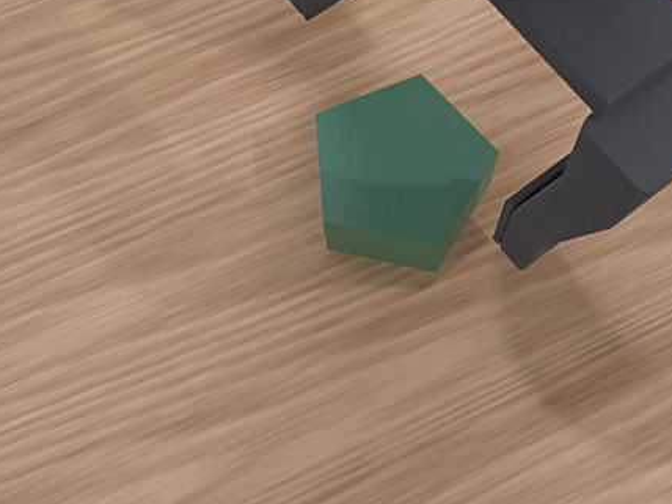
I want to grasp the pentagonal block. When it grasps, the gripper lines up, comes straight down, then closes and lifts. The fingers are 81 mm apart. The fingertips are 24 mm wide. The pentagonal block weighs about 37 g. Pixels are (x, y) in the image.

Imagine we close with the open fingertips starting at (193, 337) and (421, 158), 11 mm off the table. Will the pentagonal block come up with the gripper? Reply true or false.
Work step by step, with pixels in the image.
Way in: a finger hits the pentagonal block at (401, 110).
Answer: false
